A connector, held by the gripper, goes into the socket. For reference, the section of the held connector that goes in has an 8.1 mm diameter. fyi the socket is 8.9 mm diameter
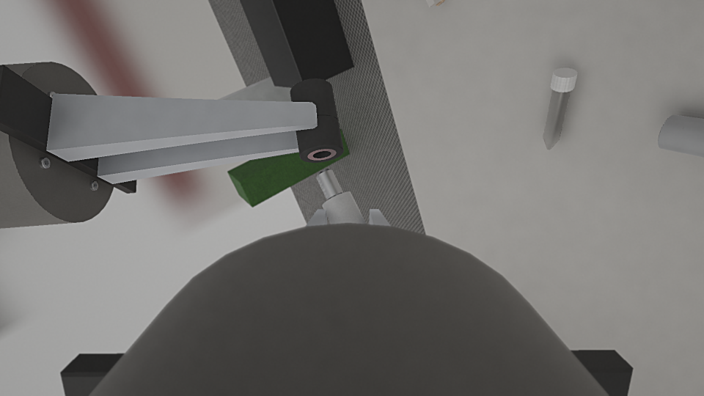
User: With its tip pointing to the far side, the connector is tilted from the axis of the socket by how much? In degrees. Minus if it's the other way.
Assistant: -3
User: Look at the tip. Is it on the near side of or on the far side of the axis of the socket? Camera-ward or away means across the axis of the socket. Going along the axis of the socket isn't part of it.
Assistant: Near side
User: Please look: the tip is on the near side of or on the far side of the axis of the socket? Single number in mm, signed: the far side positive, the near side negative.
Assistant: -4.9
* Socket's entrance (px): (322, 154)
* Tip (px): (323, 171)
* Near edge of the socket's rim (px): (321, 151)
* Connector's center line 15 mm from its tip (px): (337, 200)
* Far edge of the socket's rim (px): (322, 157)
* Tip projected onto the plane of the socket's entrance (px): (319, 151)
